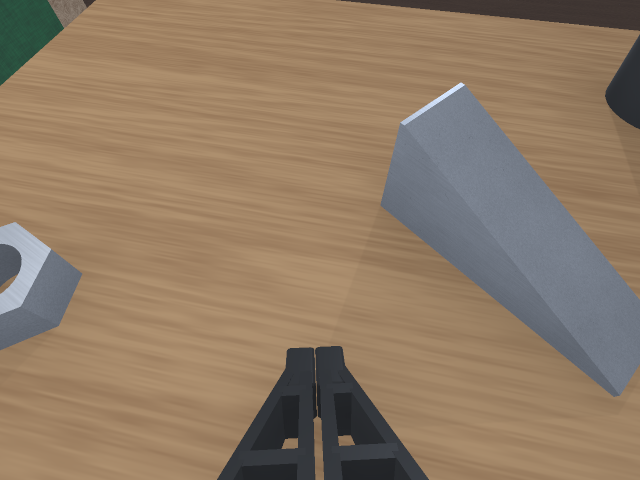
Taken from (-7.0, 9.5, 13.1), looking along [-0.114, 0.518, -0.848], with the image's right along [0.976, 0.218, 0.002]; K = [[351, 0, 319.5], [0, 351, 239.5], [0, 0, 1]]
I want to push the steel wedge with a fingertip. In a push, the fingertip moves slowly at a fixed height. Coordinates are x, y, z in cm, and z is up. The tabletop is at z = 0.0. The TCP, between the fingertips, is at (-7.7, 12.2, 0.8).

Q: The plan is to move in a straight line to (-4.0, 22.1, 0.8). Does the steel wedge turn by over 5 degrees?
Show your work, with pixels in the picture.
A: The push goes from (315, 363) to (438, 170).
In the picture, it goes mostly up.
The center of mass is at (486, 215). Projected to the push's height, it's at (478, 226).
The push's line passes left of the center of mass.
Pushing up, left of the center of mass, turns it clockwise.
Answer: Yes.
